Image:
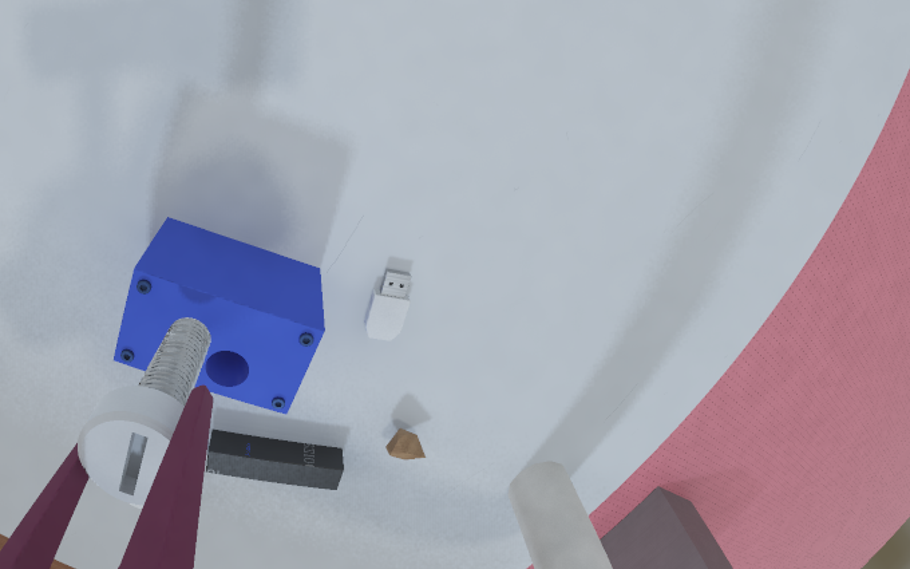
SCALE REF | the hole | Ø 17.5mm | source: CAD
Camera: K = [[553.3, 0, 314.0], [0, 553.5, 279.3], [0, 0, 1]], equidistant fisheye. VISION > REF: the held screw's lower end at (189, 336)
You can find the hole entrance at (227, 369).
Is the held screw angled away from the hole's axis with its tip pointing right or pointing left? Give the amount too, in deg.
Right, 3°
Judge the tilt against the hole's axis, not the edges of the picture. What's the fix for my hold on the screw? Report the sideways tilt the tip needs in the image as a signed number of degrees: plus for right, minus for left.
-3°
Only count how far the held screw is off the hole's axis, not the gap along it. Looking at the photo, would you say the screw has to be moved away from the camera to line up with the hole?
Yes
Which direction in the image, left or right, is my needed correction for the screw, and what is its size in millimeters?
Right, 16.7 mm
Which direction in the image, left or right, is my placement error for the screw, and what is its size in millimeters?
Left, 16.7 mm
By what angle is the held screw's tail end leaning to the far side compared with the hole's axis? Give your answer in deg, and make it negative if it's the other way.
-5
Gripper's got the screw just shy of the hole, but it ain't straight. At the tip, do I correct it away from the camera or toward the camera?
Toward
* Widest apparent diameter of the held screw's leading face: 40 px
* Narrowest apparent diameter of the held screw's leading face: 35 px
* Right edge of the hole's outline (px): (248, 374)
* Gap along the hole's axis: 12.6 mm
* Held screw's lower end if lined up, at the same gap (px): (223, 388)
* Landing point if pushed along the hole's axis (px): (195, 319)
